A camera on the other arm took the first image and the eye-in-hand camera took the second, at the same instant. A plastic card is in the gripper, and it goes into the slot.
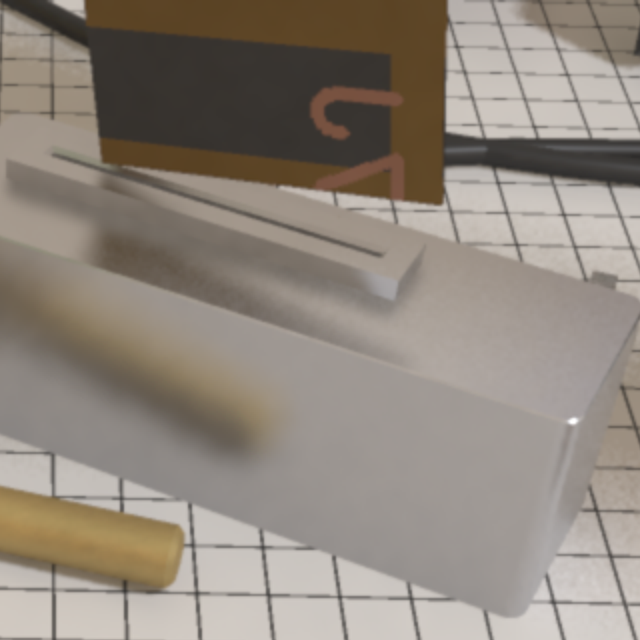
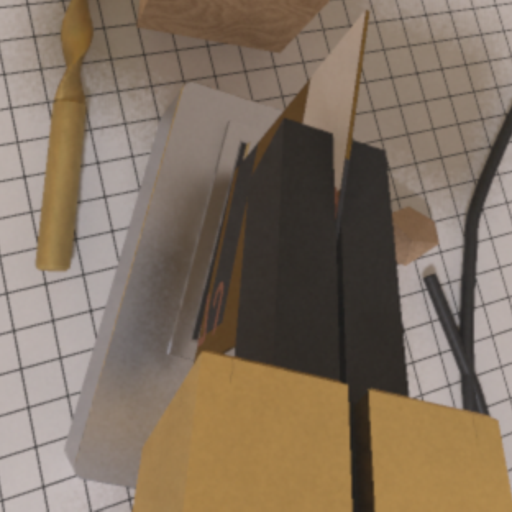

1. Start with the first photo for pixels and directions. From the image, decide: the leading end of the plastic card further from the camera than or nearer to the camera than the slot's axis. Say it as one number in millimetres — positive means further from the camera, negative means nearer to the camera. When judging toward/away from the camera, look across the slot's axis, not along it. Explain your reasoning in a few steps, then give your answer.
The first photo: tip at (265, 183), slot at (211, 199)
The second photo: tip at (216, 265), slot at (221, 236)
Let g be the gap along the axis, d the offset away from the first photo's camera, and s the offset to the right in the first photo
s ≈ 7.7 mm
In the first photo it looks 3.0 mm out along the axis: 0.86 g + 0.52 d - 0.01 s = 3.0
In the second photo it looks -4.3 mm out along the axis: 0.26 g + 0.91 d - 0.33 s = -4.3
Solving: g = 5.7 mm, d = -3.6 mm
=> -3.6
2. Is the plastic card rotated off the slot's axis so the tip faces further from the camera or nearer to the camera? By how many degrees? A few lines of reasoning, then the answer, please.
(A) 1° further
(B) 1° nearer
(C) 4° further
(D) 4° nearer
If it were straight, the plastic card would be seen about 59° from end-on
It's seen about 63° from end-on
Its back end leans 63 - 59 = 4° further from the camera, so its tip points nearer to the camera
=> D
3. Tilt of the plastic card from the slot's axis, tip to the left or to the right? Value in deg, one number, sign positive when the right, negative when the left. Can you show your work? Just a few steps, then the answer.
Tip at (265, 183)
20 mm back along its center line: (259, 51)
If it were straight, that would be at (282, 55)
The difference has a component of 23.8 px to the left
At about 7.2 px/mm, that's 23.8 / 7.2 = 3.3 mm
Its back end leans asin(3.3 / 20) = 9° that way, so its tip points to the right
=> 9
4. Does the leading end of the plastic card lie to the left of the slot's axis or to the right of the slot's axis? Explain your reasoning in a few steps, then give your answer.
Tip at (265, 183), slot at (211, 199)
Gap along the axis ≈ 5.8 mm
Pushed straight in, it lands at (261, 218)
Its miss has a component of 51.4 px to the right
Scale that way ≈ 6.69 px/mm
Offset = 51.4 / 6.69 = 7.7 mm
=> Right
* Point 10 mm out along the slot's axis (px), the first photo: (218, 139)
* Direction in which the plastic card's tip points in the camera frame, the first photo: [0.13, 0.73, 0.67]
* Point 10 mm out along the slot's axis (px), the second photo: (230, 232)
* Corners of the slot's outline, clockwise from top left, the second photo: (241, 143), (247, 145), (199, 337), (193, 336)
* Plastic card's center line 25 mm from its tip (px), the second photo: (244, 237)
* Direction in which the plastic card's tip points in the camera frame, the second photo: [-0.38, 0.41, 0.83]
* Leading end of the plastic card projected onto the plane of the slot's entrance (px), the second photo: (210, 267)
